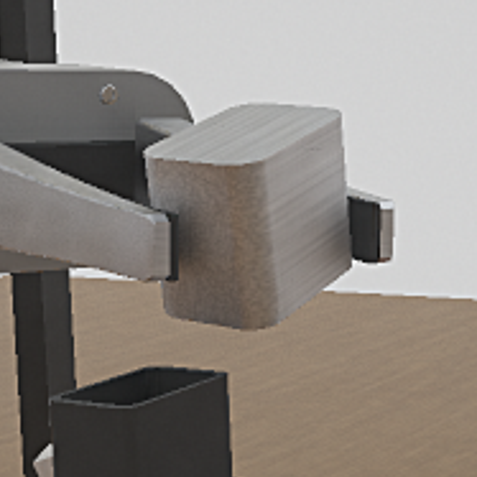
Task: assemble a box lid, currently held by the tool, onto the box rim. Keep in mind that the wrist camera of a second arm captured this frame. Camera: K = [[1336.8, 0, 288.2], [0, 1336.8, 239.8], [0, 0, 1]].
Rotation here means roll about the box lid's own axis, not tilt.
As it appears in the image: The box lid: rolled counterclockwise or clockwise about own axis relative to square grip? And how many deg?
Counterclockwise, 28°
